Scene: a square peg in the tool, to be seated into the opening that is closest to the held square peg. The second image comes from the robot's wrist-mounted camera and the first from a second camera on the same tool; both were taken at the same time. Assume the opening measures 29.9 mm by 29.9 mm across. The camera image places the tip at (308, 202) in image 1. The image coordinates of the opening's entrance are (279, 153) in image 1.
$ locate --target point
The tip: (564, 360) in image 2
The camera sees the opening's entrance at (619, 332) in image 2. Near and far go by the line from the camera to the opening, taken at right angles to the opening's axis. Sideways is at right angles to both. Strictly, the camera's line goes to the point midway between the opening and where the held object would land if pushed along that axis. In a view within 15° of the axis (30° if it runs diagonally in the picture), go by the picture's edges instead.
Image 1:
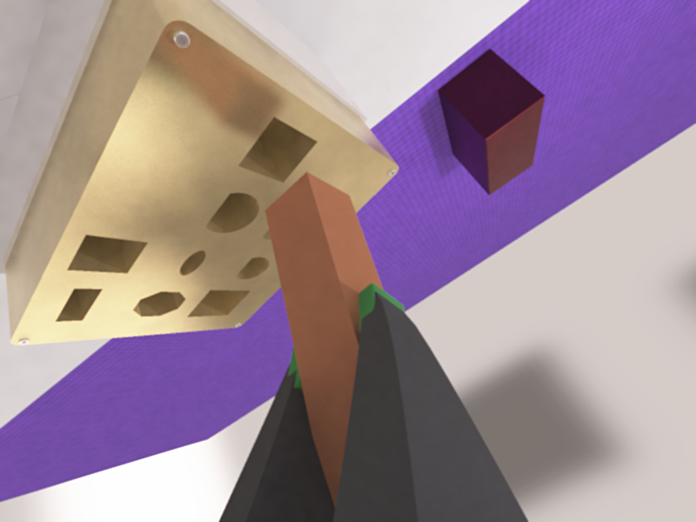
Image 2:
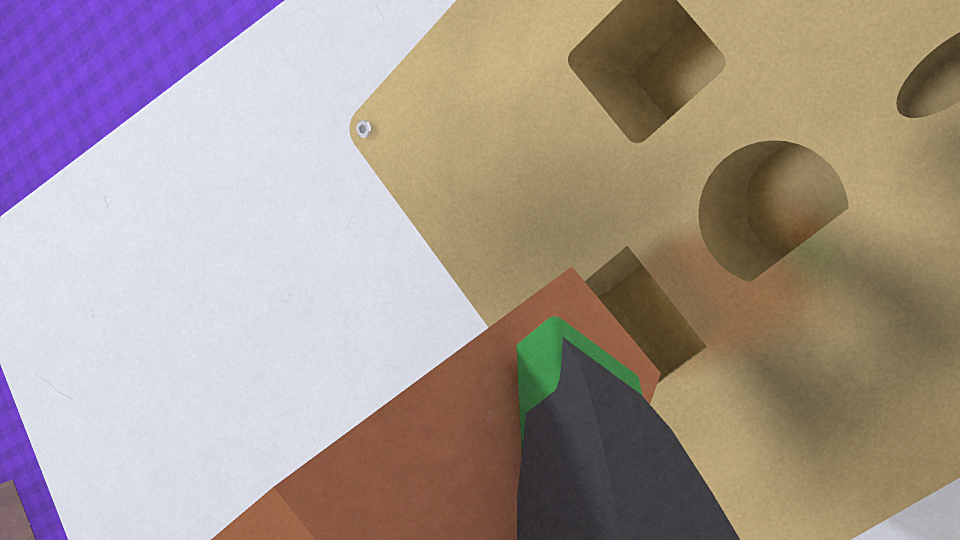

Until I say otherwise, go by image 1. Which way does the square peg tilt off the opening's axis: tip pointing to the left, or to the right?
right
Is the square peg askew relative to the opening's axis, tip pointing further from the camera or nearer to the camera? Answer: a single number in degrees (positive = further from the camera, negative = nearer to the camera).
3.2
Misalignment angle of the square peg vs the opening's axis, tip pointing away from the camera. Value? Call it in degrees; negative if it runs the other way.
3.2
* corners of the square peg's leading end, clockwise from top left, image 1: (264, 210), (306, 171), (349, 195), (309, 227)
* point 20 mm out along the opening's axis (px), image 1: (295, 181)
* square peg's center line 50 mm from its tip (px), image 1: (336, 300)
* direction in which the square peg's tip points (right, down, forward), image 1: [-0.27, -0.86, 0.44]
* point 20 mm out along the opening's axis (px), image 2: (590, 348)
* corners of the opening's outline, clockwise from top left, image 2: (538, 319), (627, 245), (707, 347), (612, 417)
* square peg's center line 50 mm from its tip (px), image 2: (505, 433)
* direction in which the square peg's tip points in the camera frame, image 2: [0.27, -0.14, 0.95]
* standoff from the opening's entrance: 34.3 mm
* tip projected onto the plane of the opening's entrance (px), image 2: (618, 331)
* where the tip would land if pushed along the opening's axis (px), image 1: (279, 153)
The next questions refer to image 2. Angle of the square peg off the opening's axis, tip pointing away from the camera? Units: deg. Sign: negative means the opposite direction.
9.7
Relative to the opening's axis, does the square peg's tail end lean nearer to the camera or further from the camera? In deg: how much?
nearer, 9.7°
